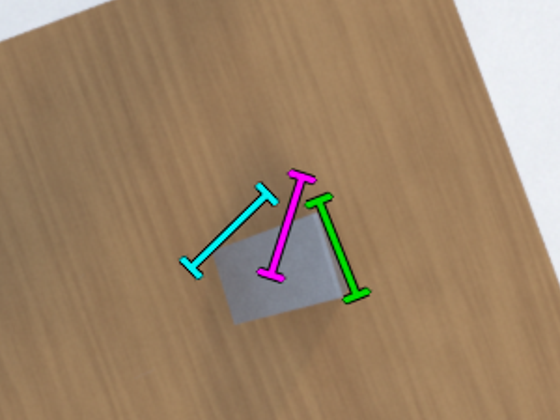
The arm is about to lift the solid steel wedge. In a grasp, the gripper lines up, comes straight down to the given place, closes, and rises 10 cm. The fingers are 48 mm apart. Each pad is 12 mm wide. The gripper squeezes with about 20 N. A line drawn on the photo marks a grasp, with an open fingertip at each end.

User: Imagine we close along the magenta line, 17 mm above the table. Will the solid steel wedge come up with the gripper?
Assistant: No
